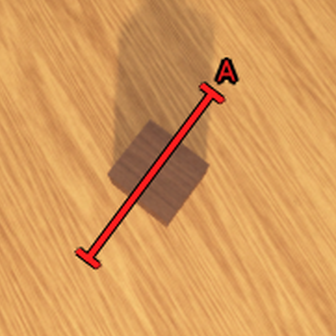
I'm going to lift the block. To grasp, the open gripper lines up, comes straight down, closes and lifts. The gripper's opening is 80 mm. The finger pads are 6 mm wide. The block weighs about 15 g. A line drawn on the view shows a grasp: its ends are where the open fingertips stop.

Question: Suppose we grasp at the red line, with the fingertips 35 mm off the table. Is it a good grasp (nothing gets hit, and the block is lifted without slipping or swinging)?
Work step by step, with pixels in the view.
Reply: Open fingertips: (88, 258) and (212, 93)
Way in: clear.
Between the pads: nothing. They close 5 mm short of it.
Answer: No
